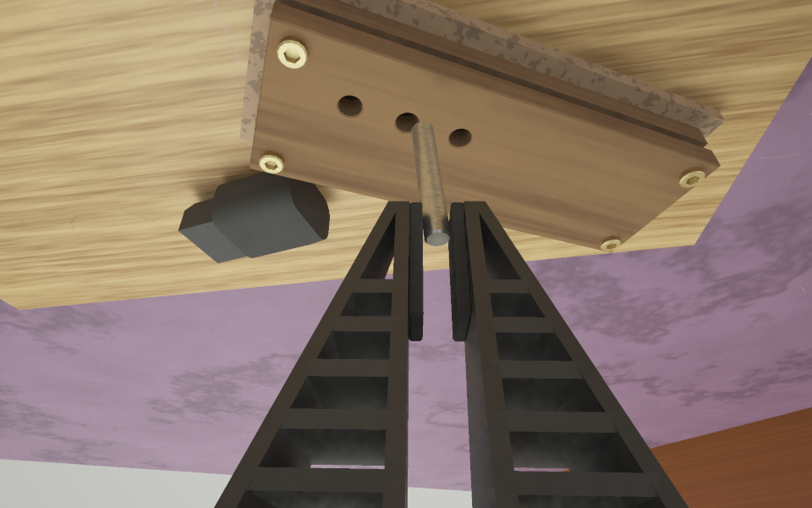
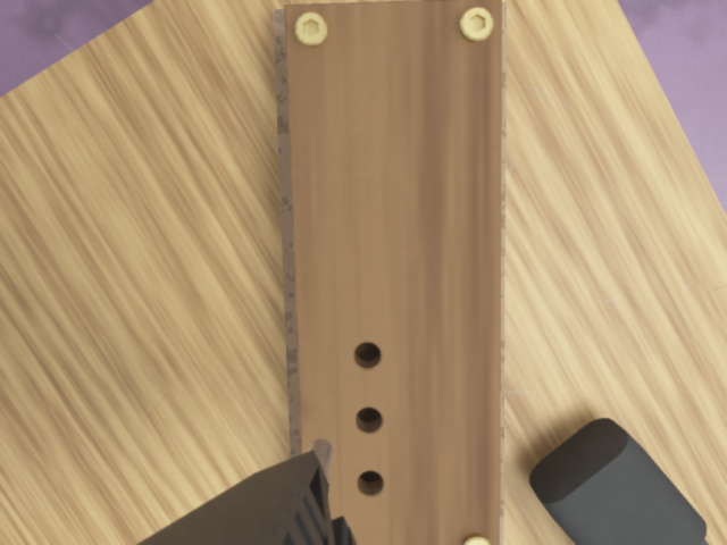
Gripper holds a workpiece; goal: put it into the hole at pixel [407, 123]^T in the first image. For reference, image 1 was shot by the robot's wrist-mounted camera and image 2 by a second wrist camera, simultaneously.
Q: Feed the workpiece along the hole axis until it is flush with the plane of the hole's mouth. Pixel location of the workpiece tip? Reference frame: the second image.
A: [325, 423]
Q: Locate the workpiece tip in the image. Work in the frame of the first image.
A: [422, 129]
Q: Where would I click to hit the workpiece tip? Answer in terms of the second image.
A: [320, 450]
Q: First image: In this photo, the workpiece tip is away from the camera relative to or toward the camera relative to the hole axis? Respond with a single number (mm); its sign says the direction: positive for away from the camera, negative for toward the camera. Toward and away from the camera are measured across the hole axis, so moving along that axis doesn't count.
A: -8.9
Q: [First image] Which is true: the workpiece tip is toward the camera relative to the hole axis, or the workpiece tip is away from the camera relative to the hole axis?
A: Toward
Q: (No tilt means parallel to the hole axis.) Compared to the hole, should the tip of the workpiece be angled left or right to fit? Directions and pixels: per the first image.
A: Right.
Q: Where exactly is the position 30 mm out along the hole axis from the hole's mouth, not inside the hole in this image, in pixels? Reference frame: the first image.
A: [411, 216]
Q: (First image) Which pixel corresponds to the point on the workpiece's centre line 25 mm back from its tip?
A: [435, 219]
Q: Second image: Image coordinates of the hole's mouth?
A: [368, 420]
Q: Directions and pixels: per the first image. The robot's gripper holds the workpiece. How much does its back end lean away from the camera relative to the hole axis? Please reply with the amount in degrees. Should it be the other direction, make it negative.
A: 0
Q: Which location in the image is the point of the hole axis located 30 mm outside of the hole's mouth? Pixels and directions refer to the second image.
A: [369, 490]
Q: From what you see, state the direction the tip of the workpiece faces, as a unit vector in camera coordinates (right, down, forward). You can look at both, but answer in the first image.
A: [-0.07, -0.82, 0.57]
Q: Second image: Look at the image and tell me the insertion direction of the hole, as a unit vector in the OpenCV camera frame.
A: [0.01, -0.11, 0.99]
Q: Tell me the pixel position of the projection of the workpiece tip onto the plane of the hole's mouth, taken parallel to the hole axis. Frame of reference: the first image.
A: [419, 91]
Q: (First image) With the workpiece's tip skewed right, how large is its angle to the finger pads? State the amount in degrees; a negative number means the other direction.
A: -5
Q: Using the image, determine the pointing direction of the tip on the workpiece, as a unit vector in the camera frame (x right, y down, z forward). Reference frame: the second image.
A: [0.03, -0.06, 1.00]
